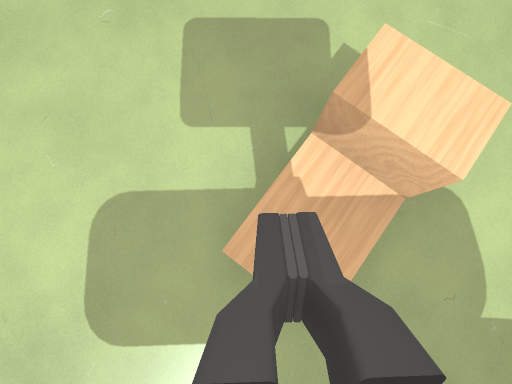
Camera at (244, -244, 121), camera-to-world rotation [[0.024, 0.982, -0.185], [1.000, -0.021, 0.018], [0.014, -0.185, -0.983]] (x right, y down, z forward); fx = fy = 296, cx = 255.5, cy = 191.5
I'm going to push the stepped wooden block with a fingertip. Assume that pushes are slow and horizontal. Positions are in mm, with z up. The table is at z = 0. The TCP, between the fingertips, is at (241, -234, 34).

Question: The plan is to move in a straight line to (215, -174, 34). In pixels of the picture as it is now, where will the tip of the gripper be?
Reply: (474, 147)

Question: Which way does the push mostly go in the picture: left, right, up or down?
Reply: right

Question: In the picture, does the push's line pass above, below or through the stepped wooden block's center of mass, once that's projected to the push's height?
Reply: Below it

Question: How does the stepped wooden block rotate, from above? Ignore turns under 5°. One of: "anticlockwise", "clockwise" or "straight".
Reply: anticlockwise
